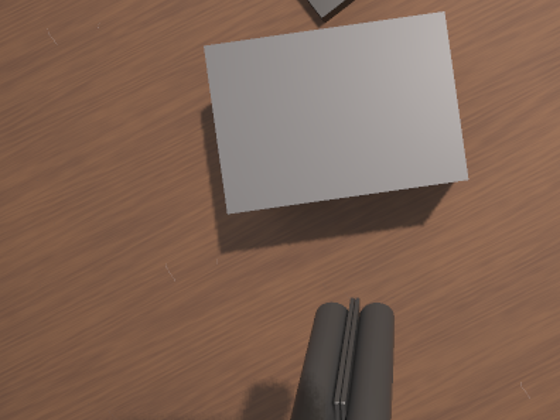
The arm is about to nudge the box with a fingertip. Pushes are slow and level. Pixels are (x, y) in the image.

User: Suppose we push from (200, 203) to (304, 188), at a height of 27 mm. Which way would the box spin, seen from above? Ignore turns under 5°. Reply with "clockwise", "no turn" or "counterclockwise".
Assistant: counterclockwise
